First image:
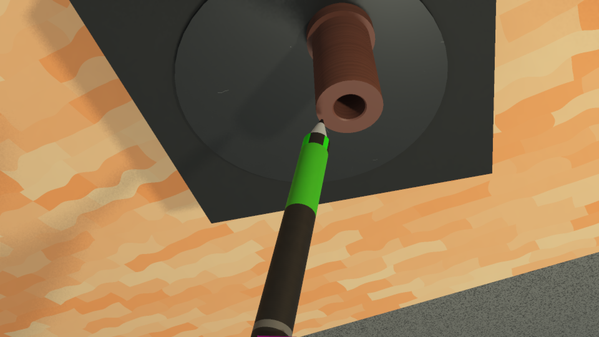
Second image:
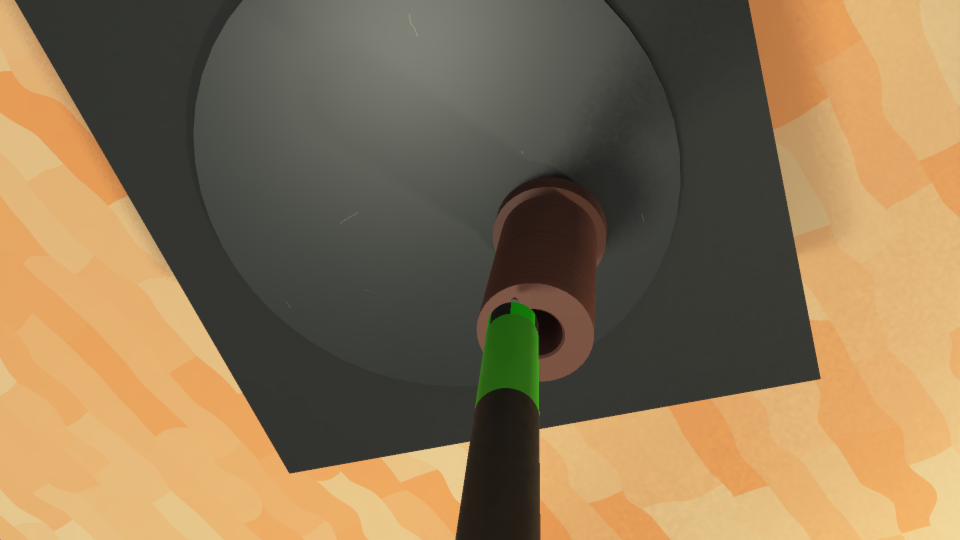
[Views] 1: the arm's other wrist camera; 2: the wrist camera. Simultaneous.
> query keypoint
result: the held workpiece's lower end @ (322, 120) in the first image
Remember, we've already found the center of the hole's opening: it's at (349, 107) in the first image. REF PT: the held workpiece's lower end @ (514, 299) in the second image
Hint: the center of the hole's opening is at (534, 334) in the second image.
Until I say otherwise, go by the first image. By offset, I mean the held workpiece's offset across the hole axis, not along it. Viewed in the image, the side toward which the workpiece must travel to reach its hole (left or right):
Right

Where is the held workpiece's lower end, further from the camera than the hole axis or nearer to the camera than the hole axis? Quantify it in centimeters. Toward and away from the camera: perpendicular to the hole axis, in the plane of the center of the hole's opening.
Further, 0.2 cm

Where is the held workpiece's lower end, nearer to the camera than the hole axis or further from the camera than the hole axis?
Further

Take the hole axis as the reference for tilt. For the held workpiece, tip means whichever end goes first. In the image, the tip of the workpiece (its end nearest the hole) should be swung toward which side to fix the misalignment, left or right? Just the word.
left

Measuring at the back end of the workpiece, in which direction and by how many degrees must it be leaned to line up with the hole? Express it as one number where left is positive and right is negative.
-10°

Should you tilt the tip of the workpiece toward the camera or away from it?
toward

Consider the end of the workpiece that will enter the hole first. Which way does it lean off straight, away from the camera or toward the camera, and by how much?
Away from the camera, 7°
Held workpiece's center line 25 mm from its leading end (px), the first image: (310, 169)
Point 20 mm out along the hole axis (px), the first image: (355, 150)
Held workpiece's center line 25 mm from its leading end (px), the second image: (510, 358)
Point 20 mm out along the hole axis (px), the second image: (524, 401)
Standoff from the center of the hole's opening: 0.2 cm
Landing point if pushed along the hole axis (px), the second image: (516, 292)
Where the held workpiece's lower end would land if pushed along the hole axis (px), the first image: (321, 115)

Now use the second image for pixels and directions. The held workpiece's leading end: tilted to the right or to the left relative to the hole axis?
Left

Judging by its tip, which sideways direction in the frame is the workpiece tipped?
Left
